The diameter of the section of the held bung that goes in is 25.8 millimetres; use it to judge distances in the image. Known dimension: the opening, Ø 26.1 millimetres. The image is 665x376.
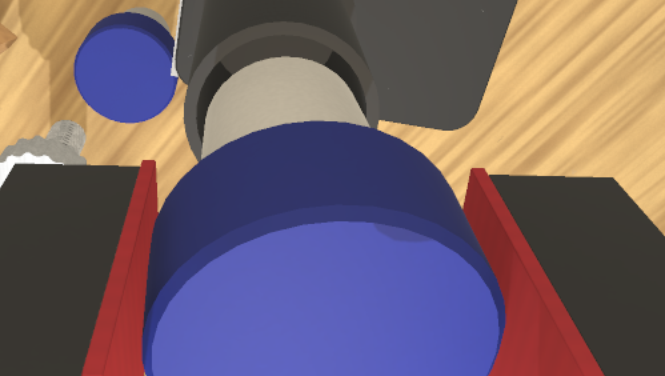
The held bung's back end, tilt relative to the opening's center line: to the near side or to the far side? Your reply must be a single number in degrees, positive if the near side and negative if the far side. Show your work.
Tip at (282, 129)
30 mm back along its center line: (306, 256)
If it were straight, that would be at (290, 238)
The difference has a component of 20.0 px to the far side
At about 7.25 px/mm, that's 20.0 / 7.25 = 2.8 mm
Its back end leans asin(2.8 / 30) = 5° that way, so its tip points to the near side
So: -5
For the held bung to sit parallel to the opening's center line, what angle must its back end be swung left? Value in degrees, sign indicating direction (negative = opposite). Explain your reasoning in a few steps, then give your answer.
Tip at (282, 129)
30 mm back along its center line: (306, 256)
If it were straight, that would be at (290, 238)
The difference has a component of 13.6 px right
At about 8.72 px/mm, that's 13.6 / 8.72 = 1.6 mm
Its back end leans asin(1.6 / 30) = 3° that way, so its tip points left
So: 3
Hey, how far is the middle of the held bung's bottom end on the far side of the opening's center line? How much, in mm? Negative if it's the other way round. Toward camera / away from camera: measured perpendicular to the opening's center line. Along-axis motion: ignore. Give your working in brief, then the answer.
Tip at (282, 129), opening at (281, 118)
Gap along the axis ≈ 3.8 mm
Pushed straight in, it lands at (281, 118)
Its miss has a component of 0.1 px to the far side
Scale that way ≈ 6.05 px/mm
Offset = 0.1 / 6.05 = 0.0 mm
So: 0.0
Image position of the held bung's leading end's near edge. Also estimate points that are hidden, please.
(276, 57)
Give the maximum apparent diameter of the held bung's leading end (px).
155 px
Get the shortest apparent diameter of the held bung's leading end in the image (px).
135 px
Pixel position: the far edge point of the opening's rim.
(287, 192)
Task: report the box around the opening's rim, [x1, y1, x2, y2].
[196, 35, 366, 192]
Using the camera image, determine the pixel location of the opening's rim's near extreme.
(274, 35)
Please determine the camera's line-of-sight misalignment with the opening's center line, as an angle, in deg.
24°
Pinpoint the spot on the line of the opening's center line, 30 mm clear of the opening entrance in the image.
(289, 221)
